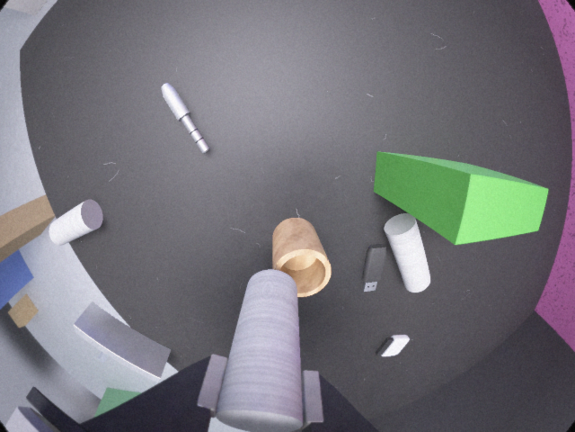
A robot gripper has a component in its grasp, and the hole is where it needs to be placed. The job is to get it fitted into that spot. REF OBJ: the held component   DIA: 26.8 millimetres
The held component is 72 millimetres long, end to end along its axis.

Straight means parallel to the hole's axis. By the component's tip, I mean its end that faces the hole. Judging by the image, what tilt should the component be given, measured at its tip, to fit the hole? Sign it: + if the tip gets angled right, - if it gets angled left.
-4°
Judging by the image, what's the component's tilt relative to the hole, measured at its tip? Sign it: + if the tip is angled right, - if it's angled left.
4°
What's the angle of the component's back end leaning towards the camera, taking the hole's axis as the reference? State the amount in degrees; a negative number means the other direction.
1
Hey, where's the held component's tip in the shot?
(272, 290)
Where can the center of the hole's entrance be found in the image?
(302, 275)
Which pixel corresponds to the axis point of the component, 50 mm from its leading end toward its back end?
(263, 371)
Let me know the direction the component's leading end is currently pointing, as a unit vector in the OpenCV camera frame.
[0.01, -0.33, 0.94]
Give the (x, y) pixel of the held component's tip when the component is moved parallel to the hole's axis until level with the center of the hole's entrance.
(272, 279)
